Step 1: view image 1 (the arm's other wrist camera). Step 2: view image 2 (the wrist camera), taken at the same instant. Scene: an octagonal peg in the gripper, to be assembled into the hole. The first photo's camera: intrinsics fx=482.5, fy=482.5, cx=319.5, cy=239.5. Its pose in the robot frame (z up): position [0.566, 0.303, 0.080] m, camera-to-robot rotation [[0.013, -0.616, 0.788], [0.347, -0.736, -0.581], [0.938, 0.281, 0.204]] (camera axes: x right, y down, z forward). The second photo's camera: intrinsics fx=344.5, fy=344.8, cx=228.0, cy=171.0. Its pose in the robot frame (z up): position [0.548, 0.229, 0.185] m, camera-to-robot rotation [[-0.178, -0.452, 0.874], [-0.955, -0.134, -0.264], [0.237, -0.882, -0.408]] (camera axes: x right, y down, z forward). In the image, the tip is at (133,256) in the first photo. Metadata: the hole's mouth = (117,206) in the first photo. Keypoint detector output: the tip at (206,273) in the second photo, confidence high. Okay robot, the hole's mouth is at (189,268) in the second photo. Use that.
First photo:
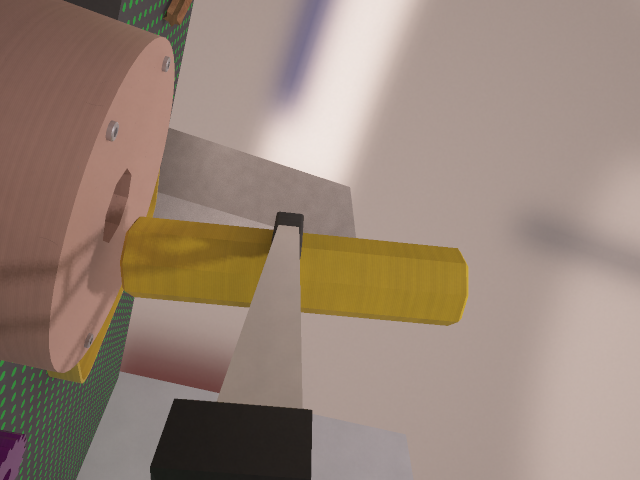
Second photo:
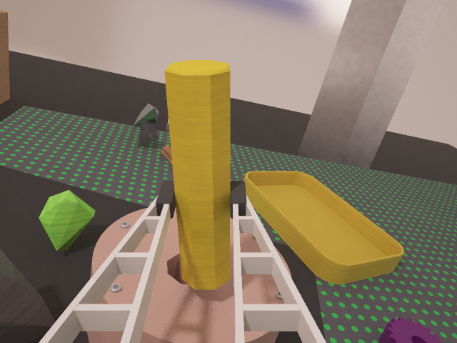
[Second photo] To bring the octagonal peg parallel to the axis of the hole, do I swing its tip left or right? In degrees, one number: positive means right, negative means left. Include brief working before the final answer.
Tip at (206,273)
50 mm back along its center line: (203,194)
If it were straight, that would be at (228,194)
The difference has a component of 24.0 px left
At about 2.08 px/mm, that's 24.0 / 2.08 = 11.5 mm
Its tail end leans asin(11.5 / 50) = 13° that way, so its tip points right
Answer: -13

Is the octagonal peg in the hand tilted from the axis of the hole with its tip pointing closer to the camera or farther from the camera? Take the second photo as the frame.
farther

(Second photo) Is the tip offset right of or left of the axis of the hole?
right

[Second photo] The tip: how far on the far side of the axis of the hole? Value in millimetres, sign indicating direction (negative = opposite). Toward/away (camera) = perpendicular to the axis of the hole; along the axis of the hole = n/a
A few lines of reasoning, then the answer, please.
The second photo: tip at (206,273), hole at (189,268)
The first photo: tip at (133,256), hole at (117,206)
Let g be the gap along the axis, d the offset away from the second photo's camera, and s the offset to the right in the second photo
s ≈ 10.3 mm
In the second photo it looks -0.5 mm out along the axis: 0.76 g + 0.65 d - 0.02 s = -0.5
In the first photo it looks 9.2 mm out along the axis: 0.98 g + 0.18 d + 0.08 s = 9.2
Solving: g = 11.0 mm, d = -13.3 mm
Answer: -13.3
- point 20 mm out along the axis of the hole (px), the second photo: (195,241)
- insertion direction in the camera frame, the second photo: [-0.24, 0.88, 0.41]
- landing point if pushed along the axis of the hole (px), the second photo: (202,288)
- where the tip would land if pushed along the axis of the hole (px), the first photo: (99,247)
